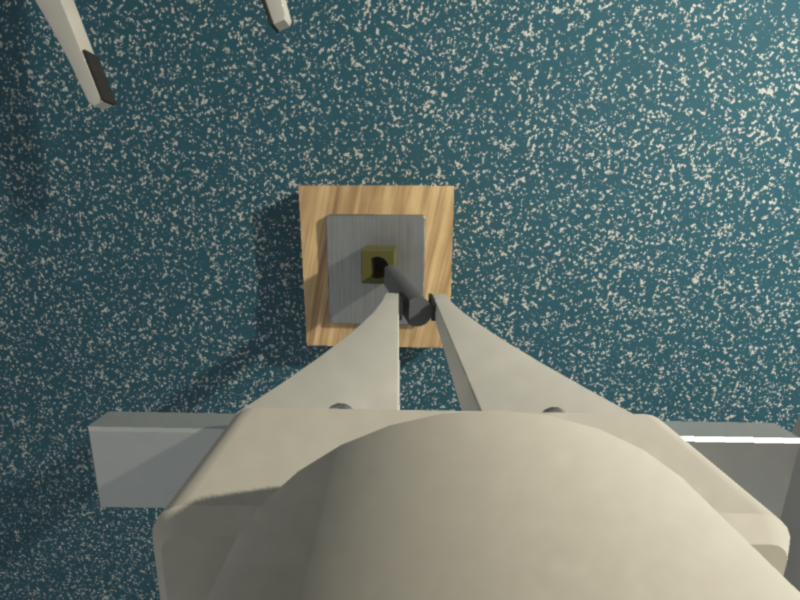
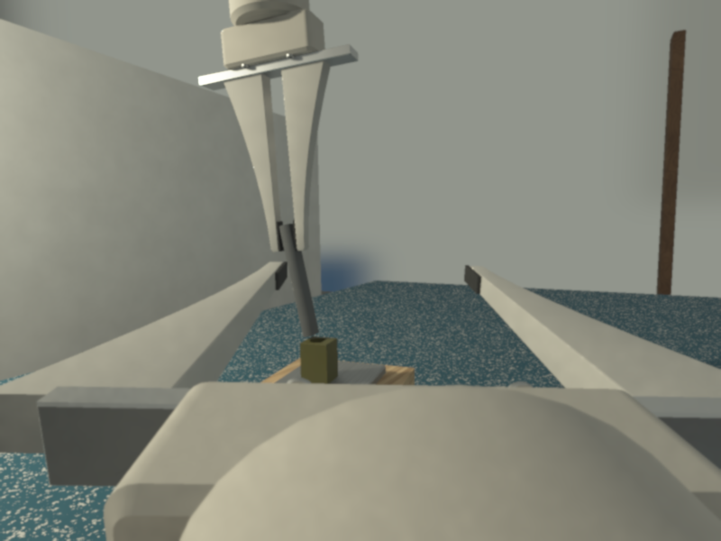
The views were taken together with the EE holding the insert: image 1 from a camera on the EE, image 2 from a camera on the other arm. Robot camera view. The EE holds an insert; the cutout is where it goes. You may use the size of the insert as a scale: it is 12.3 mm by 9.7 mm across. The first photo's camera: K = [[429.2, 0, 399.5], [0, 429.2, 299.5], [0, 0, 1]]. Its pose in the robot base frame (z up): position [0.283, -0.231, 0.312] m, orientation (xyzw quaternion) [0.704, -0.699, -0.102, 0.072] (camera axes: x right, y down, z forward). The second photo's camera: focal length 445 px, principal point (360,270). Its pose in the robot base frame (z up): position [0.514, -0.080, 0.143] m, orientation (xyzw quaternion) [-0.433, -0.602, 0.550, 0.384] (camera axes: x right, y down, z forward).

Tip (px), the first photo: (390,275)
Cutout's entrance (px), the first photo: (377,267)
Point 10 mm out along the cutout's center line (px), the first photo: (375,270)
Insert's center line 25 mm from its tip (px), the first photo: (396,284)
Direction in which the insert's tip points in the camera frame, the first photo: [-0.16, -0.24, 0.96]
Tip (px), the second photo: (311,334)
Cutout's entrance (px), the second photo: (319,340)
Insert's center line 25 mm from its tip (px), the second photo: (304,299)
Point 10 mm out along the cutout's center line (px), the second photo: (318,326)
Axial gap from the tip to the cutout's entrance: 2 mm
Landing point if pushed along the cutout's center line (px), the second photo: (311,338)
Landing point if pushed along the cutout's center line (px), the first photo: (390,275)
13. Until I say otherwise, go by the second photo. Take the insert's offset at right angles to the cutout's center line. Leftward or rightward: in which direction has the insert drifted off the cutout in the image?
Leftward
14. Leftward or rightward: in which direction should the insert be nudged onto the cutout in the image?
Rightward
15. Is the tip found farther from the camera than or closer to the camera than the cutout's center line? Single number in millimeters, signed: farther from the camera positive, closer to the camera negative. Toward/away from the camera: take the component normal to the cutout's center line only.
7
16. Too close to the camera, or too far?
Too far.
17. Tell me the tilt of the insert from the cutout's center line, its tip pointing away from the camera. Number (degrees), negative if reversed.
-5.1
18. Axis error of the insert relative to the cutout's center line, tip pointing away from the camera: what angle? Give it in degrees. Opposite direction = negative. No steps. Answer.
-5.1
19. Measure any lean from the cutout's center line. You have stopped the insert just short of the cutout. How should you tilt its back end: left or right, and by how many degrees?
Right, 10.7°
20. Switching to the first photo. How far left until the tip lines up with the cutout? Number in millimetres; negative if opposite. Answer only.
8
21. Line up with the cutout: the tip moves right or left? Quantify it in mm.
8 mm left
